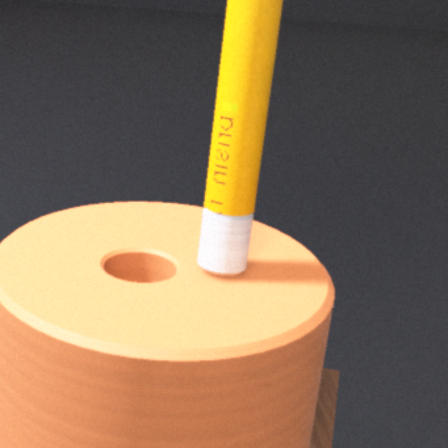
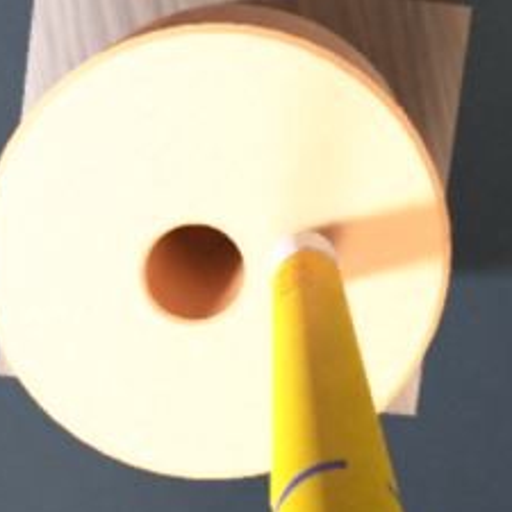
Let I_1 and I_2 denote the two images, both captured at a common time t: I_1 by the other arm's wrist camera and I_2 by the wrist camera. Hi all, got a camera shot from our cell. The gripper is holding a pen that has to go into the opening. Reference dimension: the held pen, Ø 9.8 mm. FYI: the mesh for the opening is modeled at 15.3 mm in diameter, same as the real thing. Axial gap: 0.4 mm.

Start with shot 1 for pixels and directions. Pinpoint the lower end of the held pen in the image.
x=221, y=268
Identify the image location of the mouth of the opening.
x=140, y=264
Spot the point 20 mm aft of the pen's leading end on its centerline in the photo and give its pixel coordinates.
x=233, y=174
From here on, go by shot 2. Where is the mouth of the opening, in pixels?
x=194, y=273
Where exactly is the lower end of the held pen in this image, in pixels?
x=304, y=261
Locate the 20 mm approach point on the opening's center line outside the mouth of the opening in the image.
x=181, y=321
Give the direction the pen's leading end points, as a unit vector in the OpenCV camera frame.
[-0.08, -0.02, 1.00]
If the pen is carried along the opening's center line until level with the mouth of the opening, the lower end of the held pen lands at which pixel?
x=304, y=260
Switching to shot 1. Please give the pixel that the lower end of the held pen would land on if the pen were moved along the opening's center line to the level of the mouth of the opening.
x=221, y=270
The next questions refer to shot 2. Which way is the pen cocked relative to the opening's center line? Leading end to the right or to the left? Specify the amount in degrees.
1° left
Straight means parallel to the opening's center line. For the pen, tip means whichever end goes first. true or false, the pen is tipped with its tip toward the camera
false
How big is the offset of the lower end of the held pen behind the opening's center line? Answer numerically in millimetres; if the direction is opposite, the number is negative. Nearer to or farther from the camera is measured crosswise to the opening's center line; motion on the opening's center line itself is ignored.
-3.7
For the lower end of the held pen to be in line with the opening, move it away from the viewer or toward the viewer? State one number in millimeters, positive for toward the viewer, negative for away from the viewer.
-3.7
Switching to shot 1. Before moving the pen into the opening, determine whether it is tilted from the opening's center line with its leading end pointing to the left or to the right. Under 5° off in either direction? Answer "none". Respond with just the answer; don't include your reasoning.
none
